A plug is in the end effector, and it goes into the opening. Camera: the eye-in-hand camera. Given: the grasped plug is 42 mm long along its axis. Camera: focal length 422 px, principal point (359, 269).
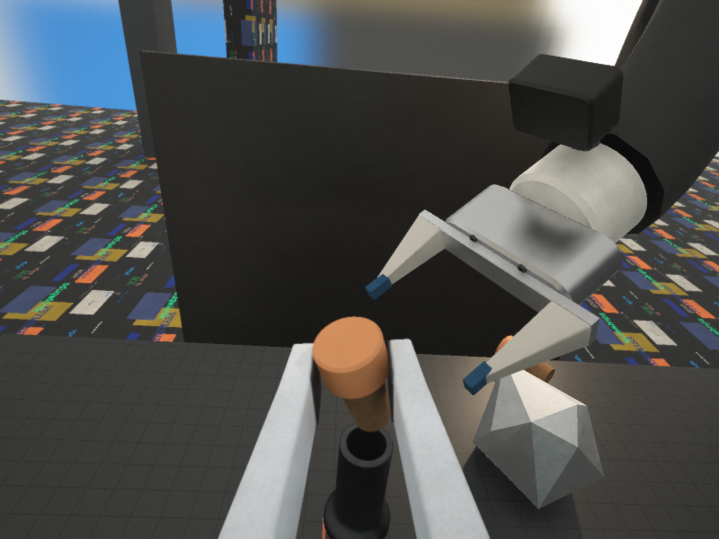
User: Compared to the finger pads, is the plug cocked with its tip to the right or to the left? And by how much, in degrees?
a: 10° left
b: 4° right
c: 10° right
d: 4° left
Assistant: c
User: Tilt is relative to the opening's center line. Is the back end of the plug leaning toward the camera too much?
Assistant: Yes
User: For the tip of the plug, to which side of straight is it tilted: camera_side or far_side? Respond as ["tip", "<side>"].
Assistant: ["tip", "far_side"]
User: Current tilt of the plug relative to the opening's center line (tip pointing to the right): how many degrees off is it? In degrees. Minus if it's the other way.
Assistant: 16
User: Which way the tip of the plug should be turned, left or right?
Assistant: It should be turned to the left.
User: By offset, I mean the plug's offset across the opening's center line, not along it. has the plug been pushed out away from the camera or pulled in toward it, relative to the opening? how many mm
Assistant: pulled in toward the camera, 4.9 mm
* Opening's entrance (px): (366, 442)
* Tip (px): (372, 414)
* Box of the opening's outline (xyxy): [346, 426, 386, 460]
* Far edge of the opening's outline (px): (368, 426)
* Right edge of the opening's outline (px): (386, 446)
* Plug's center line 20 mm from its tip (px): (361, 383)
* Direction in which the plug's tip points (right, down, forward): [0.21, 0.76, 0.61]
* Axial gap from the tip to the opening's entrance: 22.4 mm
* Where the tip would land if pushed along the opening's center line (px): (367, 453)
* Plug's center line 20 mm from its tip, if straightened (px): (377, 375)
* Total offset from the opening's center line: 5.0 mm
